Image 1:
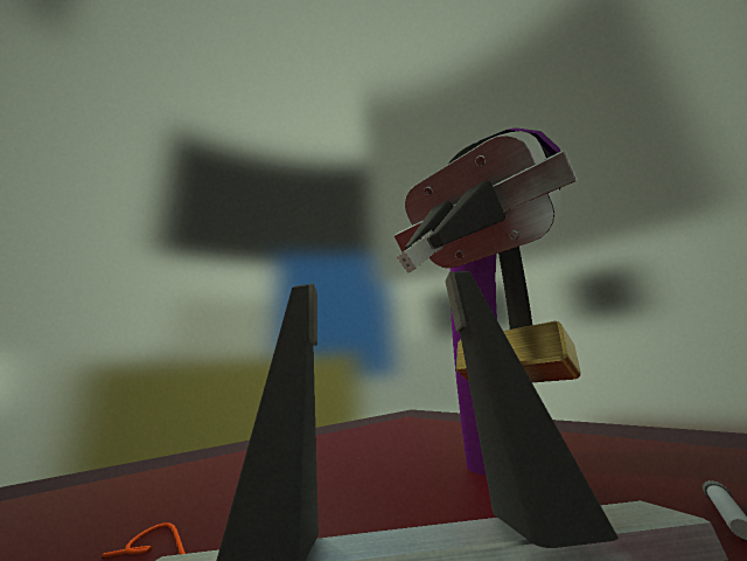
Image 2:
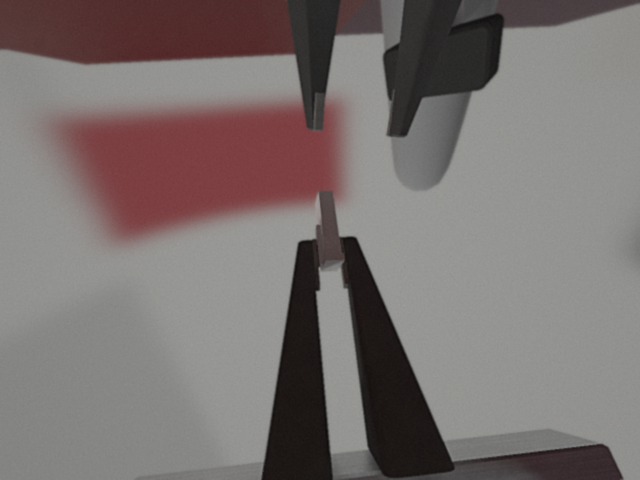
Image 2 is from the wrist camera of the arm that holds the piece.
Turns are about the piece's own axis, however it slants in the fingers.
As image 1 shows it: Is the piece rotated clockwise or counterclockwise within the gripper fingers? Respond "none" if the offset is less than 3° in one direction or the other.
counterclockwise

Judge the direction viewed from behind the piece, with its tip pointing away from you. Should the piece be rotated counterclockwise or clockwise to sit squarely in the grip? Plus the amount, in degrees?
10° counterclockwise

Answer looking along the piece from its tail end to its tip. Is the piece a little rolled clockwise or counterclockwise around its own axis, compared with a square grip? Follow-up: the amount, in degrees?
10° clockwise
